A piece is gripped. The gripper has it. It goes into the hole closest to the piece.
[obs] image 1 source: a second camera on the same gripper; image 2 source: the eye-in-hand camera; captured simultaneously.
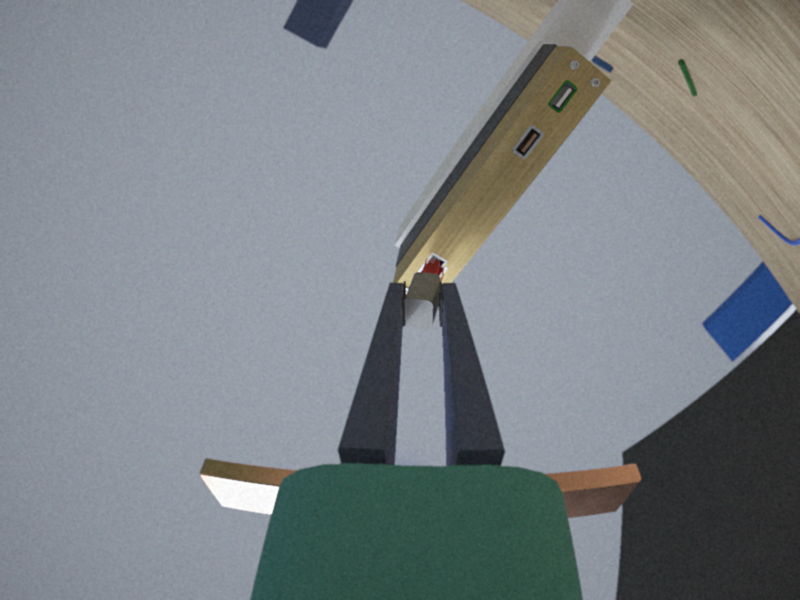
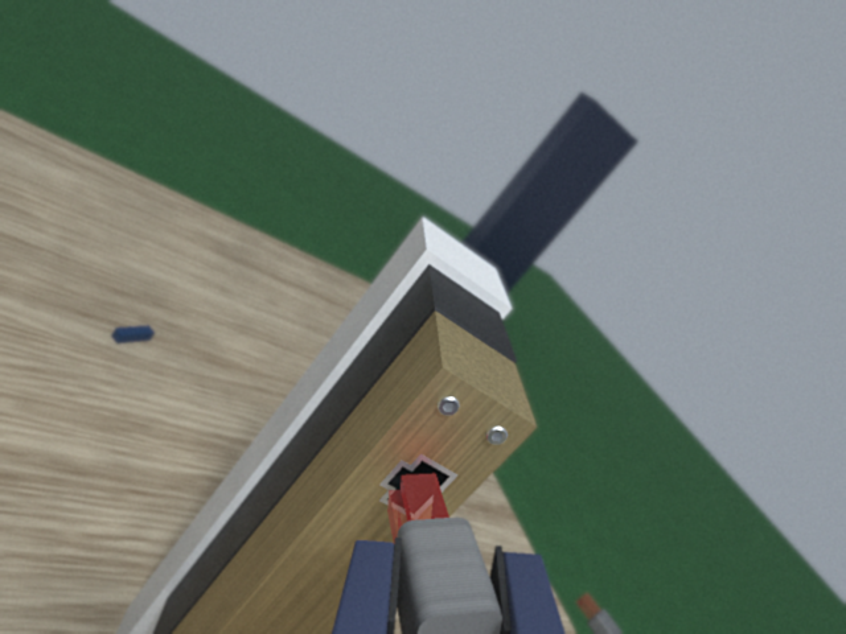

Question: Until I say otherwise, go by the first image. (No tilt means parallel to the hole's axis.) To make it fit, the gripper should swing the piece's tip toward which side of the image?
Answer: Left

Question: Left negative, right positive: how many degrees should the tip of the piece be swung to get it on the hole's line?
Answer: -8°

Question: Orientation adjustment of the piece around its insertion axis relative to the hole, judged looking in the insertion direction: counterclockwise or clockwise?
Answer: clockwise

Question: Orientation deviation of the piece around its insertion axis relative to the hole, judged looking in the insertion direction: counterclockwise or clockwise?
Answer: counterclockwise

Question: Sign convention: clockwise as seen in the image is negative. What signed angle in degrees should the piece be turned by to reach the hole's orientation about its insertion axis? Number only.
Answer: -32

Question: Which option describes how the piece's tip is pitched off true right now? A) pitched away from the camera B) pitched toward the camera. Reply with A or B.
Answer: B
